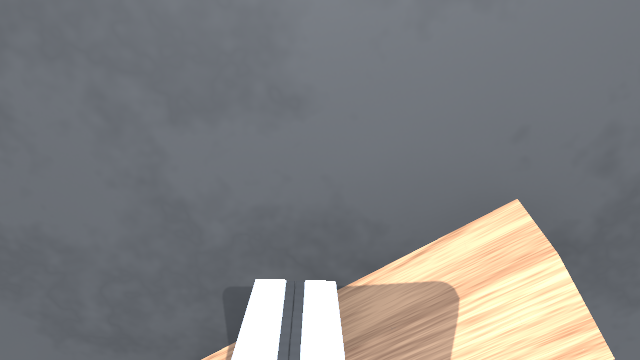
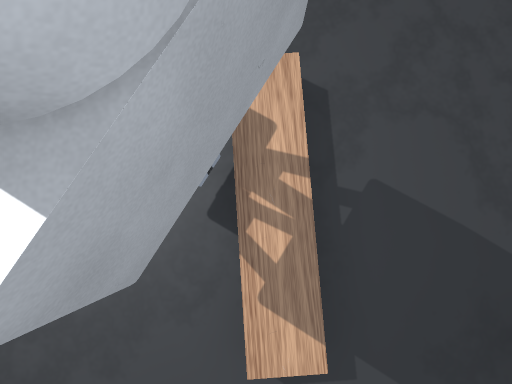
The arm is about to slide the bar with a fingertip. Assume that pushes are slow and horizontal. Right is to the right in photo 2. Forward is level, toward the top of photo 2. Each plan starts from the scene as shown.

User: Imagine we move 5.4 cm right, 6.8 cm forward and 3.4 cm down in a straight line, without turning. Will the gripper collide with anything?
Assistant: Yes

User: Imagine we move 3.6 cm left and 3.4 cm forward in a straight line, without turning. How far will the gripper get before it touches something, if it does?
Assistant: All the way

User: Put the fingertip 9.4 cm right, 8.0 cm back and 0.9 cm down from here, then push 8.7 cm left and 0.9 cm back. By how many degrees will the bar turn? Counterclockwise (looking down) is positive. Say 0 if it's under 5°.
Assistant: -33

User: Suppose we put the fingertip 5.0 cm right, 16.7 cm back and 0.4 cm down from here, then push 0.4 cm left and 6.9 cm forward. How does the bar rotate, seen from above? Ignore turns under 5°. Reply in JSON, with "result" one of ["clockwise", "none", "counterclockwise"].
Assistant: {"result": "none"}

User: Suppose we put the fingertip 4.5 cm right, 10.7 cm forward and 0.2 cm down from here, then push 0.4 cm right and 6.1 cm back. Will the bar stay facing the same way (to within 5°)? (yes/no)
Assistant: yes

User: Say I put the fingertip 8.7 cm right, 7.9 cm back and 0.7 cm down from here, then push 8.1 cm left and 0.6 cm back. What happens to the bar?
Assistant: It slides, and turns clockwise by about 35° (seen from above).

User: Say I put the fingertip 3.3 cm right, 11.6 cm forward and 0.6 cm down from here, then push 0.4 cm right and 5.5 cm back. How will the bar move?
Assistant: It slides along with almost no turn.

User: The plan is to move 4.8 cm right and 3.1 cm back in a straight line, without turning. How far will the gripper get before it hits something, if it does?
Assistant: About 1.0 cm

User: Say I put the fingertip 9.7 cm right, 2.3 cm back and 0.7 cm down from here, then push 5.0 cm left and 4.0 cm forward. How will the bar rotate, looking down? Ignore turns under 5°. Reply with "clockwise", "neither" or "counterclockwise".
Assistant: counterclockwise
